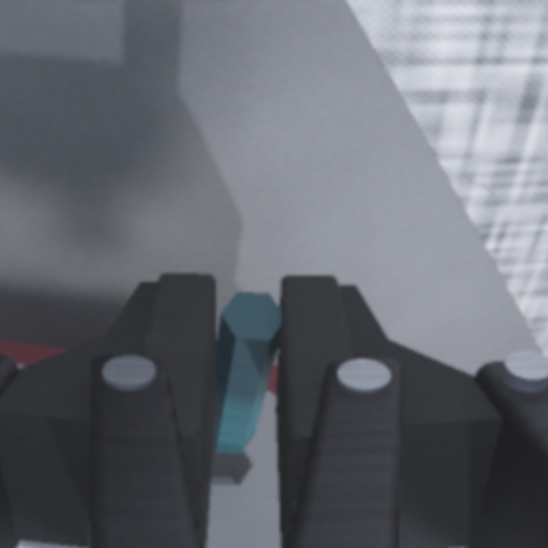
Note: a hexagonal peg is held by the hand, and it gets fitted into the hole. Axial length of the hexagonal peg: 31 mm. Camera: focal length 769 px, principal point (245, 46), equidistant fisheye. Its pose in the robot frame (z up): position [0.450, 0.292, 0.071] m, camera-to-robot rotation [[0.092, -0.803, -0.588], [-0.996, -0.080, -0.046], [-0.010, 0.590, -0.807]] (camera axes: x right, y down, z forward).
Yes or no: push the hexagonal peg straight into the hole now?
Yes. It's lined up and straight, so slide it straight in.
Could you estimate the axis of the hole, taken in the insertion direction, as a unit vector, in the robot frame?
[-1.00, 0.00, 0.00]
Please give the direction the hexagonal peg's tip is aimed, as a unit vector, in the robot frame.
[-1.00, 0.01, -0.01]
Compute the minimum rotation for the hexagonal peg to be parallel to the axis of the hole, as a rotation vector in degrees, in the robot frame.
[0, 0, 0]
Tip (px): (229, 433)
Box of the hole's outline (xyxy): [200, 441, 251, 484]
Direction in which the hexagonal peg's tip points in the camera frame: [-0.10, 0.80, 0.59]
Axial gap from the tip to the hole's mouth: 11.0 mm
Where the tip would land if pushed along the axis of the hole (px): (223, 462)
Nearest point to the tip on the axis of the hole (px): (231, 433)
